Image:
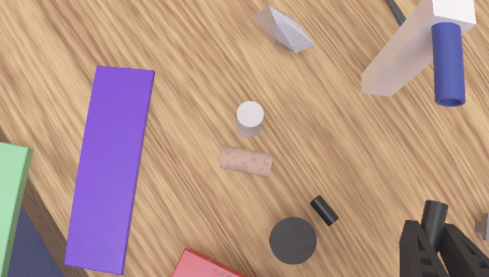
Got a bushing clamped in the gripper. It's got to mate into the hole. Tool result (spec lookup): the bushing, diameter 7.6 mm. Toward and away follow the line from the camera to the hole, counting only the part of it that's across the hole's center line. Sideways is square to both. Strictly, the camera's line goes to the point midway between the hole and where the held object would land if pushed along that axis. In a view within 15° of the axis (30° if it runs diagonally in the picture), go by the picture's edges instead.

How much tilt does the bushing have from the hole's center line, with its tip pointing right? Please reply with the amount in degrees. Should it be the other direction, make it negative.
9
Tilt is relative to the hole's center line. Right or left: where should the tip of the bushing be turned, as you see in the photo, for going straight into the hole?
left
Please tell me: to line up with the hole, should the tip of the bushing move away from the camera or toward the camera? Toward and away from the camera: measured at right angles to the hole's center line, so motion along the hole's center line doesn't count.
Away
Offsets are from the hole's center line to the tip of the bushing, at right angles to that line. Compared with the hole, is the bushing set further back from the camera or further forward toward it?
Further forward
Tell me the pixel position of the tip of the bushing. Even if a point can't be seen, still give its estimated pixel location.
[437, 203]
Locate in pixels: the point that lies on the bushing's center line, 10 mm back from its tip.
[430, 234]
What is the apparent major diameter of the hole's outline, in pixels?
22 px
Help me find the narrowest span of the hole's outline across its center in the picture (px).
6 px
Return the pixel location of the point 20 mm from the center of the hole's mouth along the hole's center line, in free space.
[450, 156]
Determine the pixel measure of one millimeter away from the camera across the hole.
0.8
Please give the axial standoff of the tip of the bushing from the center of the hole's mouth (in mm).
39.3 mm
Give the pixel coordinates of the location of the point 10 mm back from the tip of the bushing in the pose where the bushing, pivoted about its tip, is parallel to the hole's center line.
[435, 235]
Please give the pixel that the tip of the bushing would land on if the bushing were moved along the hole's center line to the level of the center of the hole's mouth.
[437, 79]
